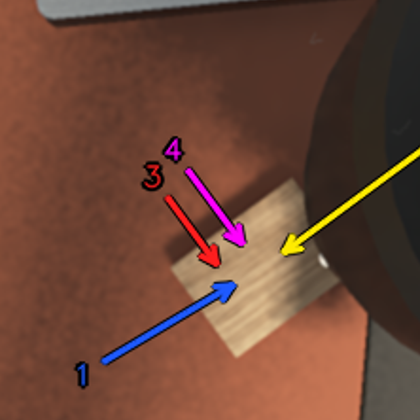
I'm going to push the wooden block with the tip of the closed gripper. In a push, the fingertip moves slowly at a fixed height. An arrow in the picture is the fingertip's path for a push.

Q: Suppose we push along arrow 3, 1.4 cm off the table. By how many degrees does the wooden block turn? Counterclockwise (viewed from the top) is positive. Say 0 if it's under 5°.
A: 22
